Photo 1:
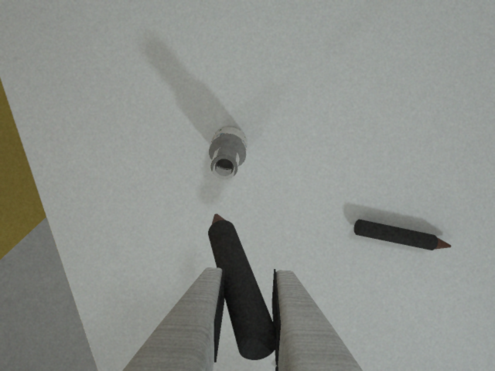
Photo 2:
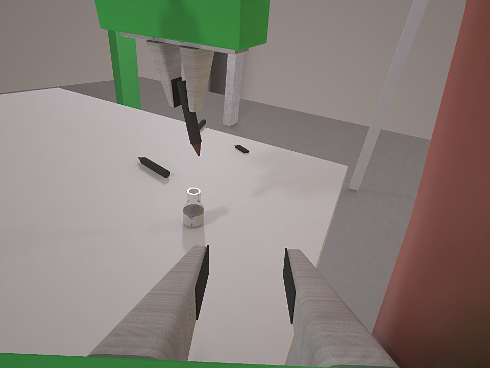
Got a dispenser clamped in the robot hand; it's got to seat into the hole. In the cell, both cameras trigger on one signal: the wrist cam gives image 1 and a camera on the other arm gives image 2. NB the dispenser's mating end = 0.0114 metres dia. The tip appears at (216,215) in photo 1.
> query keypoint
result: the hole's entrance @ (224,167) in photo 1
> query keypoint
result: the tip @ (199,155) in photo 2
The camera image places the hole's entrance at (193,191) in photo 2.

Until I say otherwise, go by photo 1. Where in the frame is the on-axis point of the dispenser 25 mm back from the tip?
(225,242)

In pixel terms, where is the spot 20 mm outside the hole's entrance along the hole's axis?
(221,181)

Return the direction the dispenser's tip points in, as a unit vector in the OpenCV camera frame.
[-0.25, -0.42, 0.87]

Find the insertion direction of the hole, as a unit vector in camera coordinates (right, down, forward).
[0.03, -0.44, 0.90]

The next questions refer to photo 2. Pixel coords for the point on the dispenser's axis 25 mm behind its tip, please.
(194,134)

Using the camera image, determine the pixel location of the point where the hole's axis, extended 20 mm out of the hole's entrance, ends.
(194,176)

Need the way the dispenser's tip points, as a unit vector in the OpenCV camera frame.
[0.14, 0.91, 0.38]

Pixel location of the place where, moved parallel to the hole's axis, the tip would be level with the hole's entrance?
(198,188)

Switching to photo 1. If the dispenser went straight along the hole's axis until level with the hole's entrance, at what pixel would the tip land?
(223,179)

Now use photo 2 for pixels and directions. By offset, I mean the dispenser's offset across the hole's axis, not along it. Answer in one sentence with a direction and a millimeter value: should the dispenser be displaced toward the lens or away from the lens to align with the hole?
It should be displaced 7 mm toward the lens.

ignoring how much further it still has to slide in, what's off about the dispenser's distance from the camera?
it's too far

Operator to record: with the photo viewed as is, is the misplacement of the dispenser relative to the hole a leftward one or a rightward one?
Rightward

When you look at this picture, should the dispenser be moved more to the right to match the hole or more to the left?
left

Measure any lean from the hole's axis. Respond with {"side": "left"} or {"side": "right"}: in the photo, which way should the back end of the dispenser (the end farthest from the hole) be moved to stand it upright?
{"side": "right"}

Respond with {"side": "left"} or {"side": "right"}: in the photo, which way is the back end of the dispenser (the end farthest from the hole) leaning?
{"side": "left"}

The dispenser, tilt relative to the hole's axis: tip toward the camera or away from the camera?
toward

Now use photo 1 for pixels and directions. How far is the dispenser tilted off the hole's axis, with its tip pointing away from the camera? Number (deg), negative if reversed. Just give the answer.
4
